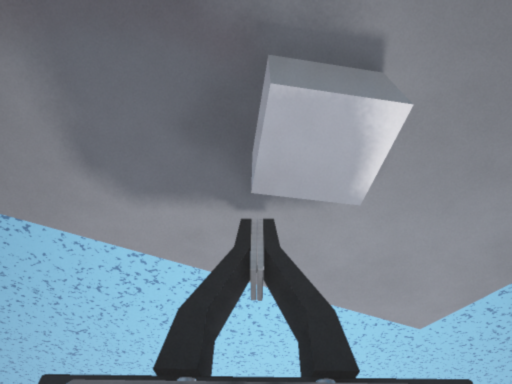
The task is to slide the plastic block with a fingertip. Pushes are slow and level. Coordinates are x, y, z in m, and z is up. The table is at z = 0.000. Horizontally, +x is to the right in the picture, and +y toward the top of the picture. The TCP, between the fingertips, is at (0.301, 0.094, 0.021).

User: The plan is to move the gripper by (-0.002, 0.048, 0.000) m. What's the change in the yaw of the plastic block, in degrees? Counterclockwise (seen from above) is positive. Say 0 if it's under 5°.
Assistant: -42
